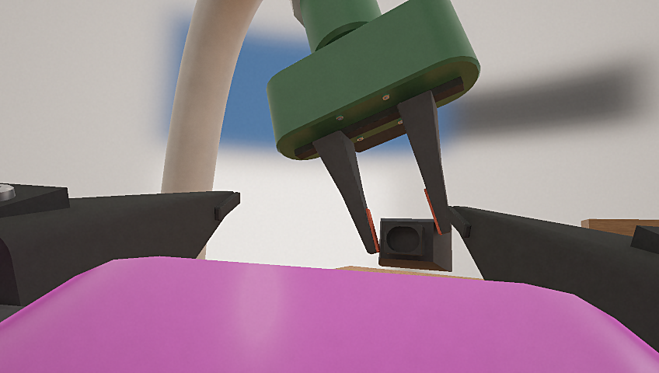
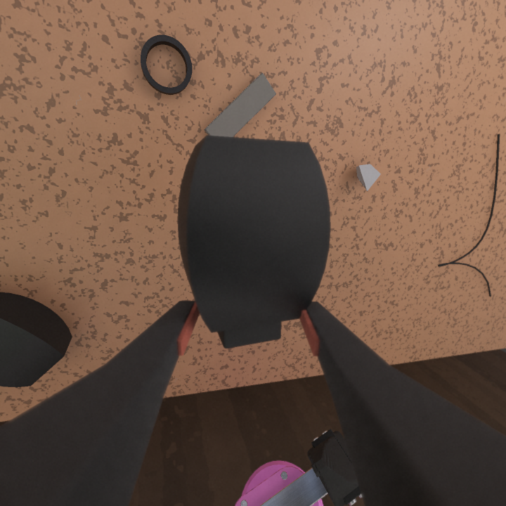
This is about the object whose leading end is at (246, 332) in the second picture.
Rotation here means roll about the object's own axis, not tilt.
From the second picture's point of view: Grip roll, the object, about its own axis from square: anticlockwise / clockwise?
Anticlockwise
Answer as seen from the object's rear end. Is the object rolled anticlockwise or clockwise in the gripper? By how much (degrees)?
18.4 deg anticlockwise
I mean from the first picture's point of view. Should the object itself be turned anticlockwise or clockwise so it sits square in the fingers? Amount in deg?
18.4 deg anticlockwise
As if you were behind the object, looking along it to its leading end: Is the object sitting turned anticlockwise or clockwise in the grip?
Anticlockwise
